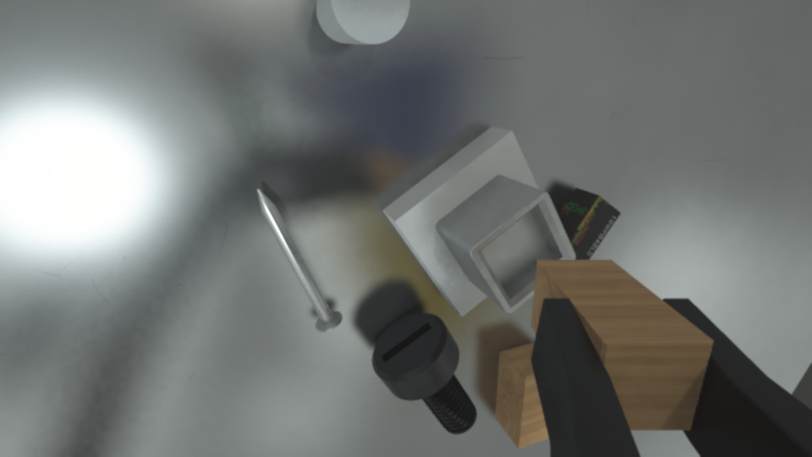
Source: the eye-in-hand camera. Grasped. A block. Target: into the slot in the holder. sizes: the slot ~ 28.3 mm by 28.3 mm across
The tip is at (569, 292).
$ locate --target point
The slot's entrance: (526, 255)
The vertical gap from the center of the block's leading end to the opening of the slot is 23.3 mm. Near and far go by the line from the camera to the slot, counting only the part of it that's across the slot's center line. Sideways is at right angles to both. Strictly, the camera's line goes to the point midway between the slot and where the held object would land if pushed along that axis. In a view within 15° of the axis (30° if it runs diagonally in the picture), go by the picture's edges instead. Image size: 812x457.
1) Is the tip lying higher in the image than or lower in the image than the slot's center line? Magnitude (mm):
3 mm lower
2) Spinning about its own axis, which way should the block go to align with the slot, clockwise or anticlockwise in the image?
It should go anticlockwise.
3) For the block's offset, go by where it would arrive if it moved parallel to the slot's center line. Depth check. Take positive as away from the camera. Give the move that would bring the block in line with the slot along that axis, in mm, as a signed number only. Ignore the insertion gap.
-3
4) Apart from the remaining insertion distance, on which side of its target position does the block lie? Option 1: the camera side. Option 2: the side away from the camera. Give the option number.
2
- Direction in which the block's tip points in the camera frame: [0.00, -0.31, 0.95]
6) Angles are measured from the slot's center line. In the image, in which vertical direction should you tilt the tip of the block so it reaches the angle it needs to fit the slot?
Down
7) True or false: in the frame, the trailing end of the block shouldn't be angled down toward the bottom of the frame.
True
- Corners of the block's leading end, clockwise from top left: (538, 261), (607, 261), (598, 322), (532, 322)
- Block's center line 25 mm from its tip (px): (601, 330)
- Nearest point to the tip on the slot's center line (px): (568, 282)
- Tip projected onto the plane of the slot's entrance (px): (527, 265)
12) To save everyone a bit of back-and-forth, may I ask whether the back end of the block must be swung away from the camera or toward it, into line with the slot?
Away
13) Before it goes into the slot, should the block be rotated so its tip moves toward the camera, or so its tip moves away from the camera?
It should be rotated so its tip moves toward the camera.
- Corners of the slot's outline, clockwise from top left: (483, 252), (541, 206), (566, 258), (512, 302)
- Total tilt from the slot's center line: 21 deg
